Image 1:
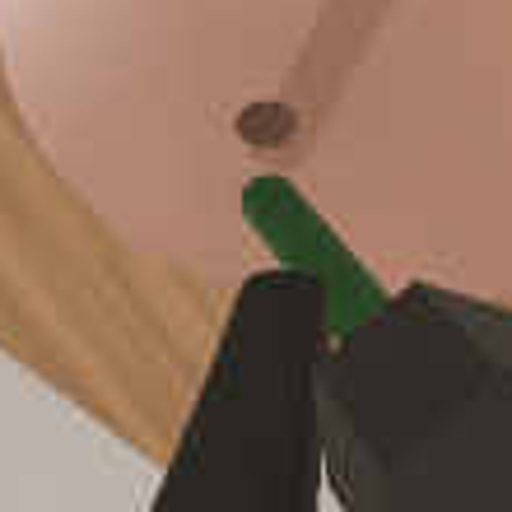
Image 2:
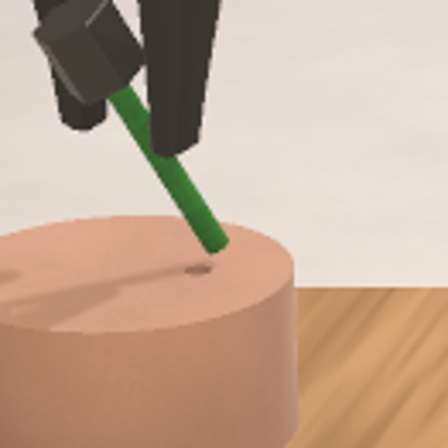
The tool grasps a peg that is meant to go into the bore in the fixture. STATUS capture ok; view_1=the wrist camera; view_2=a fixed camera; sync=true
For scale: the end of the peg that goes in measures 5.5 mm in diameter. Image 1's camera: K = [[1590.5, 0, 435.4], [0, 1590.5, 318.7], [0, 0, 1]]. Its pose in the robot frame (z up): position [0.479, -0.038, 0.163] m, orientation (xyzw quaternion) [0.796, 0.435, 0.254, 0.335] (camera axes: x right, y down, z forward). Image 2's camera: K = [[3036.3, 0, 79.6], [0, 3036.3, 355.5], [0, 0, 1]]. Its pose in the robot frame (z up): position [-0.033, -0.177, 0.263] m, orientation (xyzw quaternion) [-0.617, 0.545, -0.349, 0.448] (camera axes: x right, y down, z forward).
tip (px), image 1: x=268, y=201
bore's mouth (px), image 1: x=266, y=124
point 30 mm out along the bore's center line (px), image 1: x=283, y=372
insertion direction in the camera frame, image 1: [-0.11, -0.75, 0.65]
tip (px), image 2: x=217, y=245
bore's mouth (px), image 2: x=198, y=270
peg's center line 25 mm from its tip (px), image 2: x=160, y=156
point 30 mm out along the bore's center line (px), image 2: x=192, y=133
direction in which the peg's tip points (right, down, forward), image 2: [0.50, 0.73, 0.47]
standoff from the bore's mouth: 3.7 mm
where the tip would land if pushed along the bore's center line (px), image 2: x=218, y=261
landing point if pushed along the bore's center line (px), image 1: x=267, y=174
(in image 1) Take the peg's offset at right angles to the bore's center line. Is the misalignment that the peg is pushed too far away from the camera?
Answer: Yes
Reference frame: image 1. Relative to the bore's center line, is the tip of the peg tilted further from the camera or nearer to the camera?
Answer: further
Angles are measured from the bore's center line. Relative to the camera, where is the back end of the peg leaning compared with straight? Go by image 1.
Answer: Toward the camera
